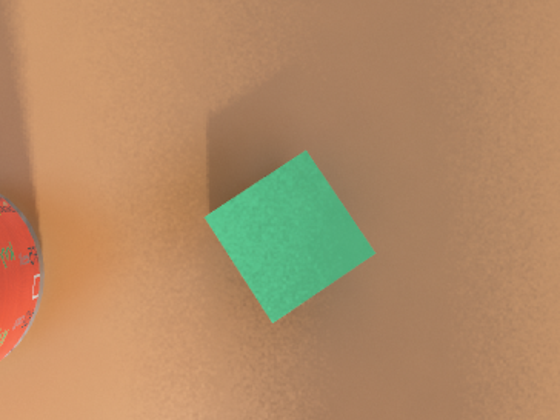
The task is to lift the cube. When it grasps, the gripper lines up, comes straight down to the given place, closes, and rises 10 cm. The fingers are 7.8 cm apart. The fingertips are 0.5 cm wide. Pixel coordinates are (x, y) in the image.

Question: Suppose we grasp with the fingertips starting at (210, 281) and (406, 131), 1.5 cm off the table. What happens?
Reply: It's held firmly, and lifts cleanly.
